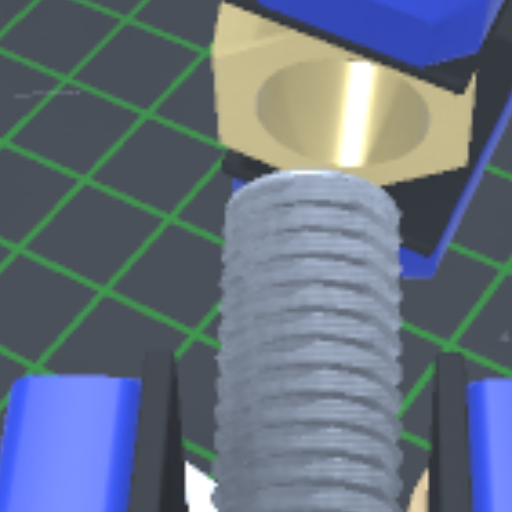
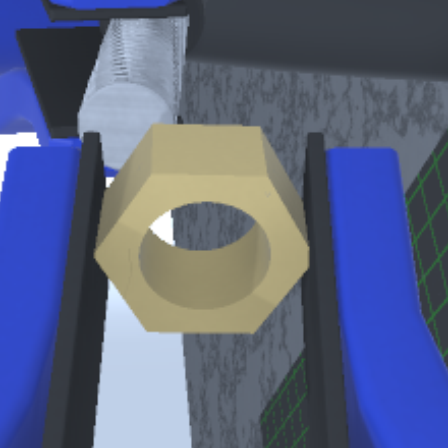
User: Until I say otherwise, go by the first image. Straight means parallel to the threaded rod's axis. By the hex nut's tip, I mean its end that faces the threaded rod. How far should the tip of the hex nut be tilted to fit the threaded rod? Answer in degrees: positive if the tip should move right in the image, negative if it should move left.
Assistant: +6°
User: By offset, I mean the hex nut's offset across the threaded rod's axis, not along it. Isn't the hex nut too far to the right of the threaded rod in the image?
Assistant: Yes
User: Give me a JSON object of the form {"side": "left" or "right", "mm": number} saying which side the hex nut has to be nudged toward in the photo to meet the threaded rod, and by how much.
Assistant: {"side": "left", "mm": 1.7}
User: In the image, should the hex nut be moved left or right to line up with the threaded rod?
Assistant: Left
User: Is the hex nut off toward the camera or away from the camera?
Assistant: away from the camera
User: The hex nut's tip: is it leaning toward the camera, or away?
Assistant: toward
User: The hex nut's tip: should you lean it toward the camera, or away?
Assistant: away
